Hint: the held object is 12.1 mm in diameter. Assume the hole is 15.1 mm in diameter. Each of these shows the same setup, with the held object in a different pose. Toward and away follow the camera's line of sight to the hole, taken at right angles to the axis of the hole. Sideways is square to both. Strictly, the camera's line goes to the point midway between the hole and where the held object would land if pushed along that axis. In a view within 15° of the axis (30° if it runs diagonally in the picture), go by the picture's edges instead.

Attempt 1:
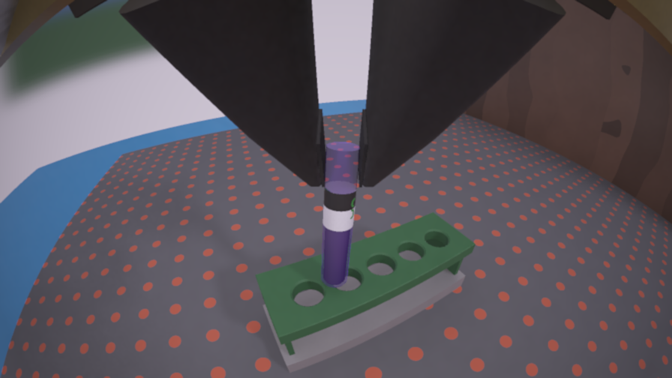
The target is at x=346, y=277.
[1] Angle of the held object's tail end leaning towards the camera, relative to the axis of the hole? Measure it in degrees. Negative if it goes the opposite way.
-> -5
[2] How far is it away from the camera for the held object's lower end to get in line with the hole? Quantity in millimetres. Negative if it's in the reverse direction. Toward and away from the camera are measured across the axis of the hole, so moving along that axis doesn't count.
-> 3.8
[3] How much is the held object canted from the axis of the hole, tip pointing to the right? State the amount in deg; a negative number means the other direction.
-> -4
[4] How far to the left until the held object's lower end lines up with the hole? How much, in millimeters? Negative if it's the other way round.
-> -6.1
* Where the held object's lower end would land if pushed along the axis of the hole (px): x=334, y=283
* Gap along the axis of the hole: 3.3 mm

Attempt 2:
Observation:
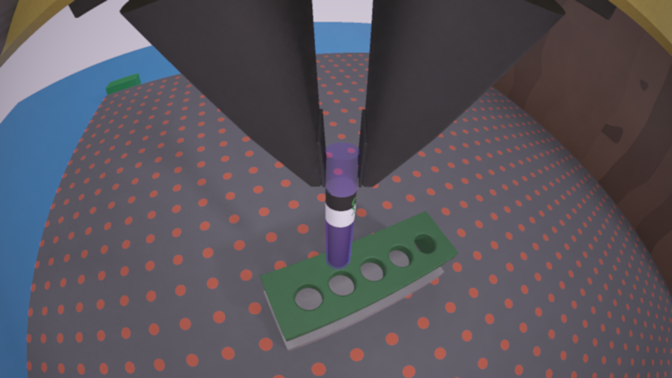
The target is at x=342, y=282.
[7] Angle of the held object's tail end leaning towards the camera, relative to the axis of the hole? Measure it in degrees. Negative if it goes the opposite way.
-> -8
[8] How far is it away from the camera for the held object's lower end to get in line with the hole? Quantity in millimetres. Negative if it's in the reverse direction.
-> -3.7
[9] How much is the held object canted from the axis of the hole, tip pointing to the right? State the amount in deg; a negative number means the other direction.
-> 6
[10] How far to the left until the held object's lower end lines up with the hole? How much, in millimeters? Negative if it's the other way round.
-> -5.4
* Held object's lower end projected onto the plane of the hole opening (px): x=334, y=274
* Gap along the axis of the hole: 17.2 mm

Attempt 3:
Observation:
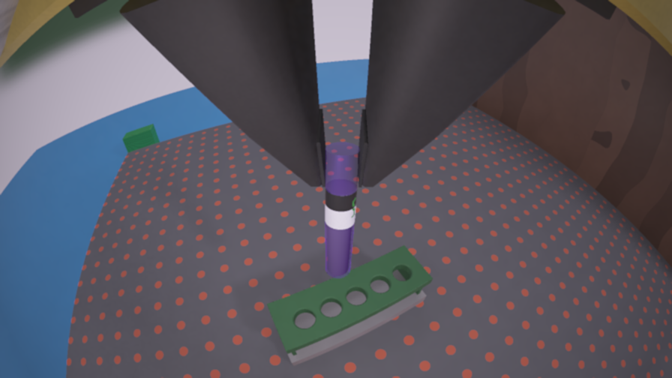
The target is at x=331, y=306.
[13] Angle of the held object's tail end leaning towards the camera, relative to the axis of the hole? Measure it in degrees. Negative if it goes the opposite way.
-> -7
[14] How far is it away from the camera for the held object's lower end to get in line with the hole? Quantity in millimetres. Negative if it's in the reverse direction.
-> 8.7
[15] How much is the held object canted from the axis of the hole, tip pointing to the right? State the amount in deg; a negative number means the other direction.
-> -3
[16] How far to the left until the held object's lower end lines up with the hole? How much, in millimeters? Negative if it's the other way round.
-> 4.9
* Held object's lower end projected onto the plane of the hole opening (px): x=338, y=317
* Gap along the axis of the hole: 62.5 mm

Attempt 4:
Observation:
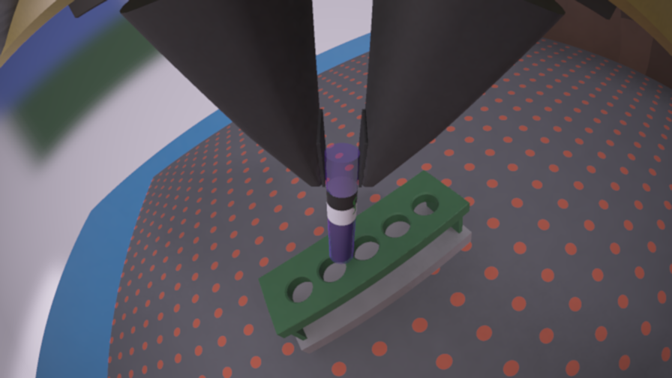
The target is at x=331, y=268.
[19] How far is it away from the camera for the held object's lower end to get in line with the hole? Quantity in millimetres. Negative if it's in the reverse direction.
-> -1.6
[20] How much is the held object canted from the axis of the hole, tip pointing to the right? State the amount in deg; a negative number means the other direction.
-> -18
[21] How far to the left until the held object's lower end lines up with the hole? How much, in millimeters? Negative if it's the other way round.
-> 8.1
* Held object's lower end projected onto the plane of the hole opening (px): x=342, y=257
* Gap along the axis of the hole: 2.0 mm
